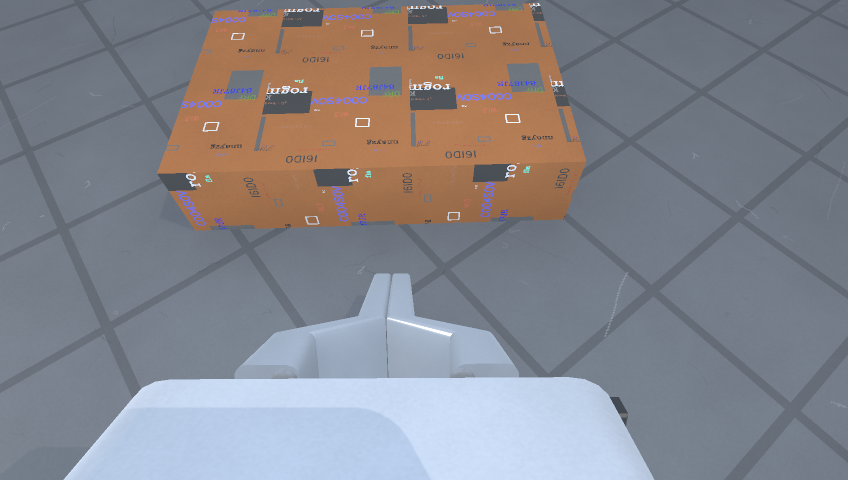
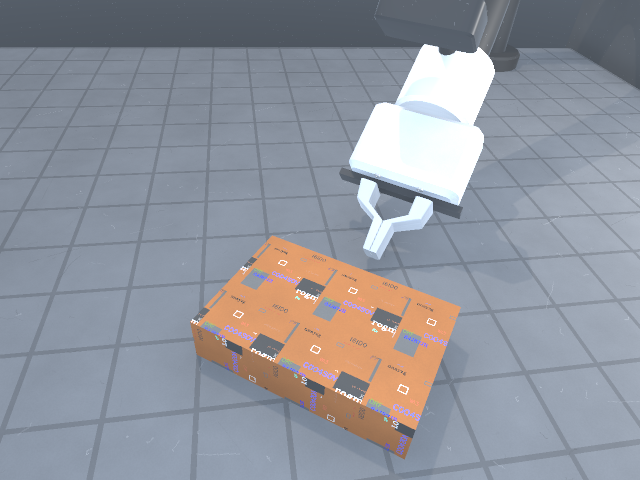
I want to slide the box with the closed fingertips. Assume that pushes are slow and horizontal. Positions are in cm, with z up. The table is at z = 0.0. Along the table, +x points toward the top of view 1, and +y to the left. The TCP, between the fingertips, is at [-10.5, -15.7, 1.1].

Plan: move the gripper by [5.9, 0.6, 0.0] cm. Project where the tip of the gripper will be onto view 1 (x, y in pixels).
[383, 162]

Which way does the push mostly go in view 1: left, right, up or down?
up

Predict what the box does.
It slides along with almost no turn.
